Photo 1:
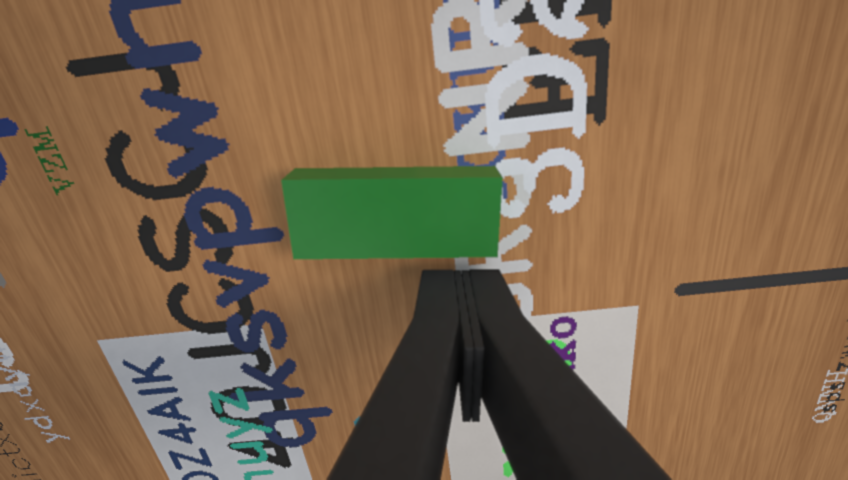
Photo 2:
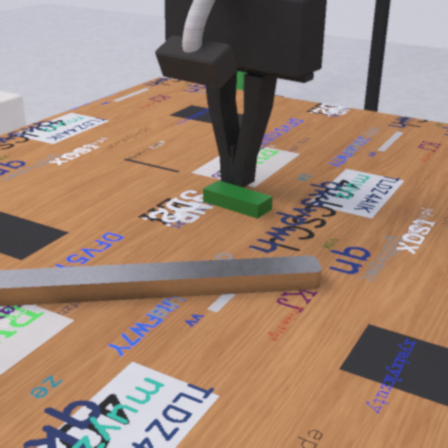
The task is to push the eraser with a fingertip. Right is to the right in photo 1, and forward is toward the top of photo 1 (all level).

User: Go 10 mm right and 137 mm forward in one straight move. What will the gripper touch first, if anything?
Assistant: The eraser
